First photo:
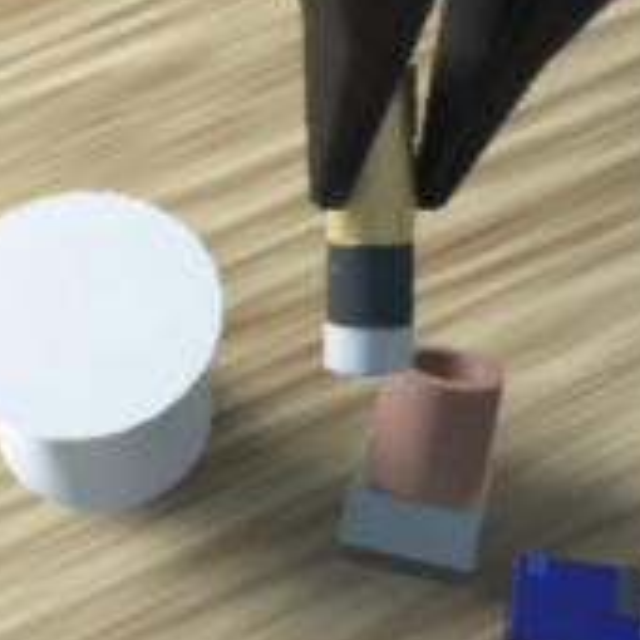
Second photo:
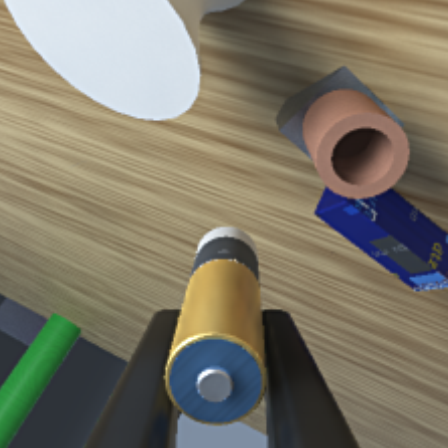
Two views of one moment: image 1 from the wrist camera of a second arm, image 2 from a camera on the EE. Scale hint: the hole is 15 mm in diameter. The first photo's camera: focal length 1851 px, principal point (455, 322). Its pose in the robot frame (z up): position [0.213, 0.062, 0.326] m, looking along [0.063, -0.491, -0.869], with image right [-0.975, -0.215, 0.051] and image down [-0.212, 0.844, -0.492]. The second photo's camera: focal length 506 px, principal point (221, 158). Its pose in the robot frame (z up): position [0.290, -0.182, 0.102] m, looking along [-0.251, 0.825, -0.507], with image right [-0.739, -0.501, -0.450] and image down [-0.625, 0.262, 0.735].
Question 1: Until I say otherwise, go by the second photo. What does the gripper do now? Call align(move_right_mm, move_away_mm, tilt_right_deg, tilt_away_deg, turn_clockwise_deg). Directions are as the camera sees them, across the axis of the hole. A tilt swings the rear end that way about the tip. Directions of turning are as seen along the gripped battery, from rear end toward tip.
align(37.3, -10.1, -1, 12, 0)
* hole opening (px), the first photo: (446, 365)
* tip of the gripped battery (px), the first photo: (369, 367)
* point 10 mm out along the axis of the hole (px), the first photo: (456, 315)
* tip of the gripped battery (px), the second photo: (227, 255)
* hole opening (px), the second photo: (362, 157)
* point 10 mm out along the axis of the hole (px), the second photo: (374, 173)
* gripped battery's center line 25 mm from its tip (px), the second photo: (222, 301)
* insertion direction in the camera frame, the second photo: [0.00, -0.37, 0.93]
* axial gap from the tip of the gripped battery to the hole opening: 10.3 mm
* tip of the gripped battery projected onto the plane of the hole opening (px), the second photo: (226, 232)
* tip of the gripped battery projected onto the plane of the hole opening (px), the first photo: (358, 425)
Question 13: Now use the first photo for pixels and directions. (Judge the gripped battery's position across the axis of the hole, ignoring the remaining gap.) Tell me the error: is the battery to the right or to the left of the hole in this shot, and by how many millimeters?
To the left, 13.1 millimeters
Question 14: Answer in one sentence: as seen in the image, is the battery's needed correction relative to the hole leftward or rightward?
Its needed correction is rightward.
